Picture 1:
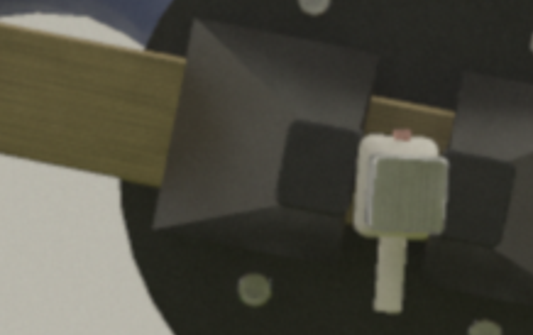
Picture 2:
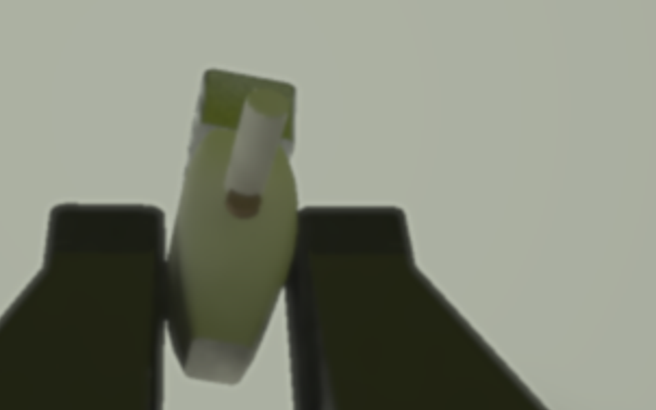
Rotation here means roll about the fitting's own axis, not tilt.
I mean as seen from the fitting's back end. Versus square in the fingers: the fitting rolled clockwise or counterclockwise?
Clockwise
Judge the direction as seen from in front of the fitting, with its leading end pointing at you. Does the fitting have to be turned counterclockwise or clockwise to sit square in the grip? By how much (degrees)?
Clockwise, 8°
